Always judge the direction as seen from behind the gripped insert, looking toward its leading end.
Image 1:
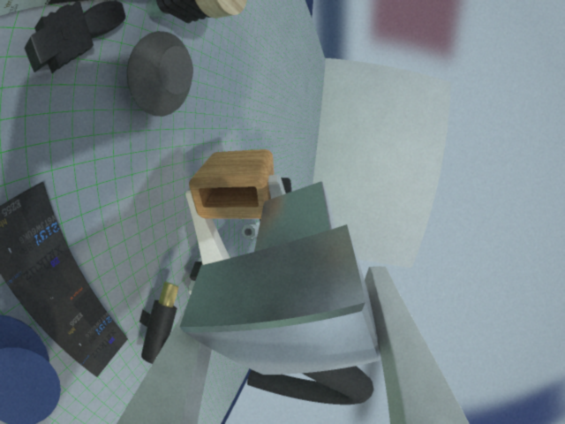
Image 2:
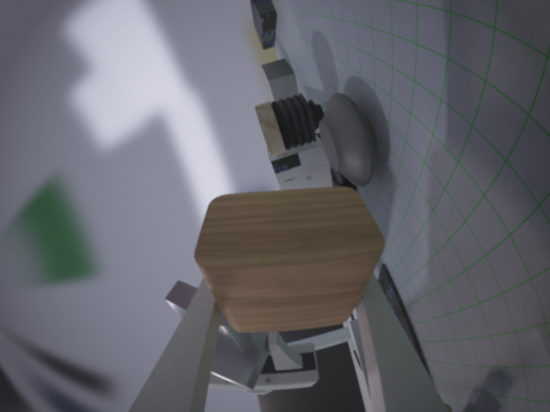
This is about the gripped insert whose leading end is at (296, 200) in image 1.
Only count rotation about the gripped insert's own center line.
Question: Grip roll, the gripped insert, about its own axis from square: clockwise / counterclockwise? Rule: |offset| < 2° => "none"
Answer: Counterclockwise
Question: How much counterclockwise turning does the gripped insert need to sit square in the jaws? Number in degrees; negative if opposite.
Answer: -21.8
